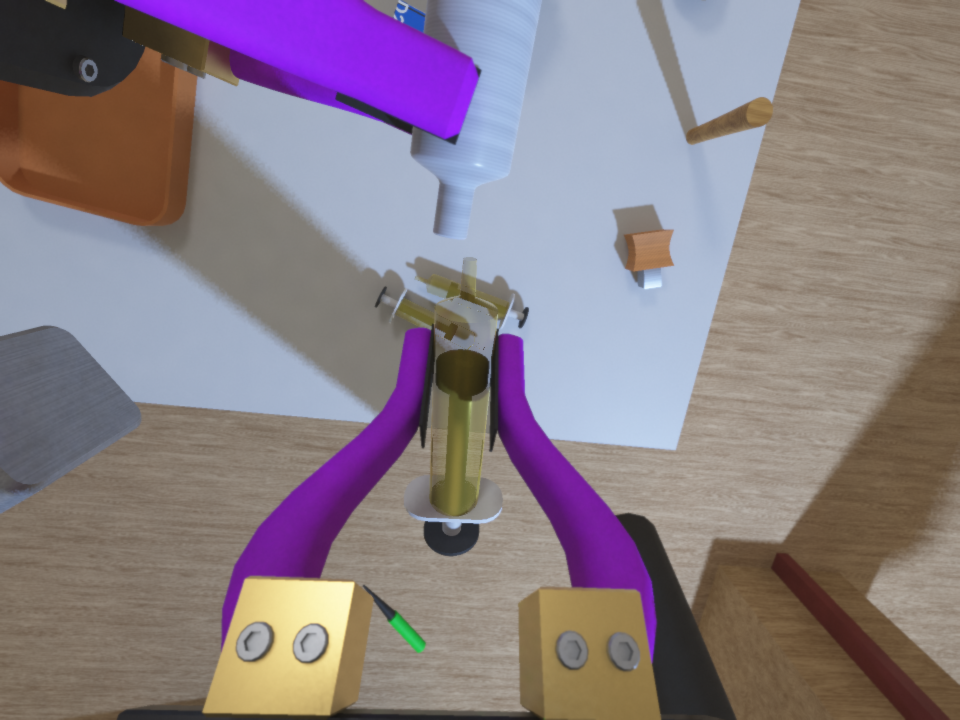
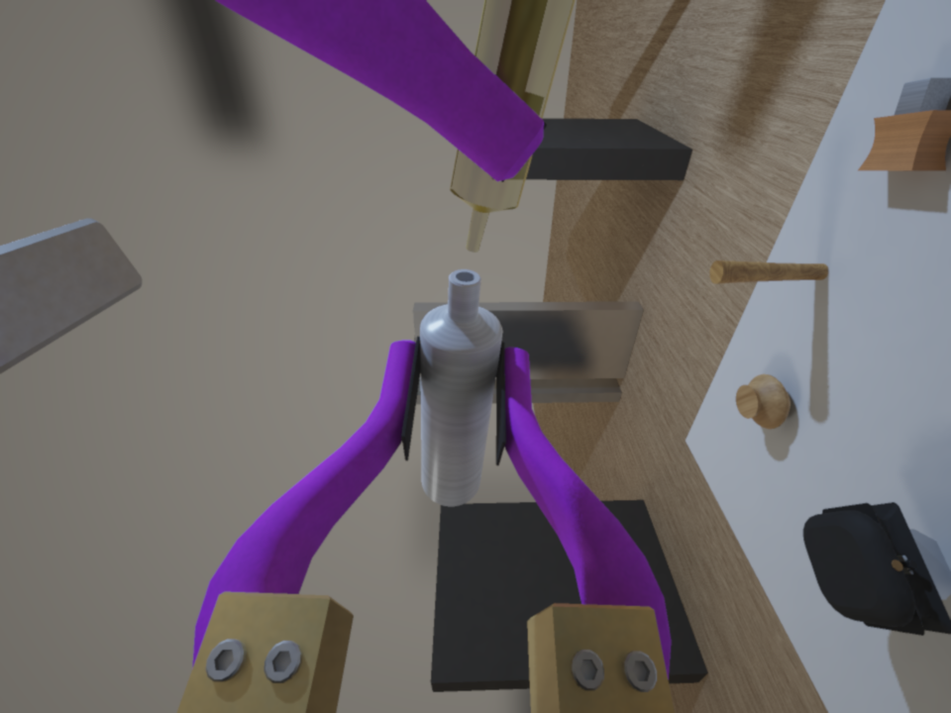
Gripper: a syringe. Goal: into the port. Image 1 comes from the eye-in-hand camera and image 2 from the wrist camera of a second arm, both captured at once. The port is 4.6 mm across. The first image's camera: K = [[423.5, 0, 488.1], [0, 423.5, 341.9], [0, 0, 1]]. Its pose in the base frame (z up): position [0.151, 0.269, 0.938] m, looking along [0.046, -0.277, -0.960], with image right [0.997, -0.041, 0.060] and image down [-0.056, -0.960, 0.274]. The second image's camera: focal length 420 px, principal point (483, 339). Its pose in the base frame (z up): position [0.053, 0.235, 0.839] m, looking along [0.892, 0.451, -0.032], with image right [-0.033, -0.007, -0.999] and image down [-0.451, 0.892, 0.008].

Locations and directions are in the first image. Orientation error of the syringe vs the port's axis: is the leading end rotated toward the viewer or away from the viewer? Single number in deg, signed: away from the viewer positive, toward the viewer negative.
-8
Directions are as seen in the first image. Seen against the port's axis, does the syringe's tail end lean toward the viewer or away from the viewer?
Away
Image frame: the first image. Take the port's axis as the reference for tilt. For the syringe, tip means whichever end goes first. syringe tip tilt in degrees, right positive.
-6
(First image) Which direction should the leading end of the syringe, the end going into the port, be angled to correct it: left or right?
right
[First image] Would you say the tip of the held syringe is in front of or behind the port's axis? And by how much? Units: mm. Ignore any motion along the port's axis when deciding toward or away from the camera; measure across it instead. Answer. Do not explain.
Behind, 1.4 mm
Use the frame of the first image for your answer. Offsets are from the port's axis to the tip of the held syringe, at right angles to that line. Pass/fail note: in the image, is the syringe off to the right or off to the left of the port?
Off to the right
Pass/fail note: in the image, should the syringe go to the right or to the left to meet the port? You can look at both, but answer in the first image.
To the left
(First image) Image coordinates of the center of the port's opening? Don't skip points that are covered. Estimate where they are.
(449, 236)
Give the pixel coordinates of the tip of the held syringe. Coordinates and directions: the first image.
(470, 259)
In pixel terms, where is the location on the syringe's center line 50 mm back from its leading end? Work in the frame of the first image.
(458, 427)
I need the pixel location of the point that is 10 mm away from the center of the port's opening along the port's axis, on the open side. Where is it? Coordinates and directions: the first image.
(443, 279)
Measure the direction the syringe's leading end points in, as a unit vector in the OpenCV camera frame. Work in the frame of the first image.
[0.09, -0.88, -0.47]
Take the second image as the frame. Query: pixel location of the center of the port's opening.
(465, 276)
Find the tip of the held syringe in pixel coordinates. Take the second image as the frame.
(472, 249)
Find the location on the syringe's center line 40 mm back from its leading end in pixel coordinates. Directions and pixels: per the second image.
(517, 51)
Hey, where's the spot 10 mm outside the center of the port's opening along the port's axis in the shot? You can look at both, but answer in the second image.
(468, 237)
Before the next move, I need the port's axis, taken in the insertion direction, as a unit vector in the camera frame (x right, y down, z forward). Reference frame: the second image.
[-0.09, 0.77, 0.63]
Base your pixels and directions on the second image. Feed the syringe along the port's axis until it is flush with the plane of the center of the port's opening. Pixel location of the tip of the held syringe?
(470, 265)
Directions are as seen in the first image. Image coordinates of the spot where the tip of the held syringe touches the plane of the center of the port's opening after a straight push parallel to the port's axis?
(473, 239)
